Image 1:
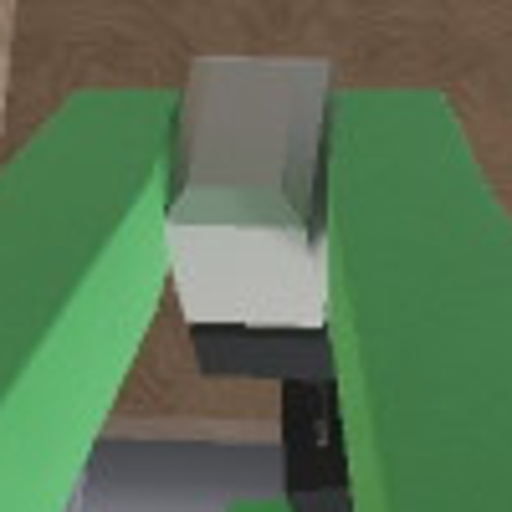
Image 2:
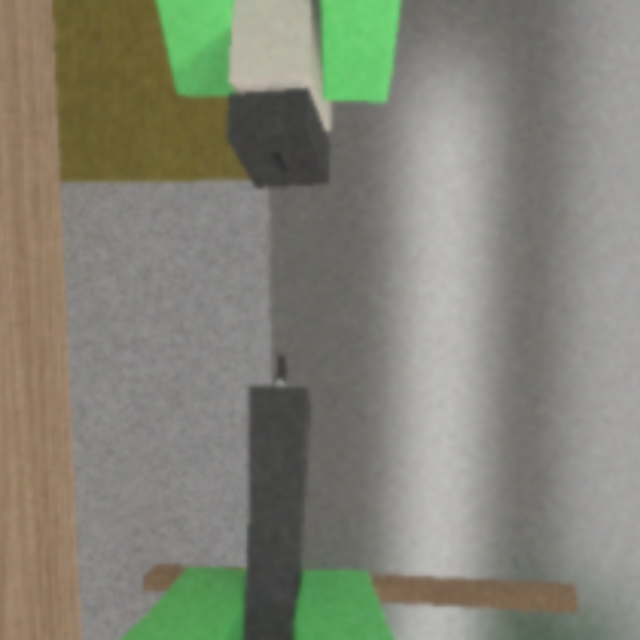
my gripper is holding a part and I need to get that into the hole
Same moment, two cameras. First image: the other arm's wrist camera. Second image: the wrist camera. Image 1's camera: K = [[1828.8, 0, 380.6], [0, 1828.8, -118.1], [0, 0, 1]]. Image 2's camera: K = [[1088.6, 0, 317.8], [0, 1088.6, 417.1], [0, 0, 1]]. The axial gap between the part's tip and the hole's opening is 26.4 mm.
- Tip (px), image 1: [316, 394]
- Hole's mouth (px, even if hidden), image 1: [278, 294]
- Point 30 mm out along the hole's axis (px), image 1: [312, 461]
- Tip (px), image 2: [282, 360]
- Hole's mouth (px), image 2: [279, 162]
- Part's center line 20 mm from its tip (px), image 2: [277, 507]
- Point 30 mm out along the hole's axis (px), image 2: [272, 376]
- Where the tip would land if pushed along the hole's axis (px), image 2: [288, 178]
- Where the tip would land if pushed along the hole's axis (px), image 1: [287, 242]
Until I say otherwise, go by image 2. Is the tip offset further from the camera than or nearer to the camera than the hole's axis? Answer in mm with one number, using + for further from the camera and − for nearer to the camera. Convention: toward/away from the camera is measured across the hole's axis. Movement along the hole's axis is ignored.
+5
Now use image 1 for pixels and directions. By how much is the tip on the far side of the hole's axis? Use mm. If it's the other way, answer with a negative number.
+5
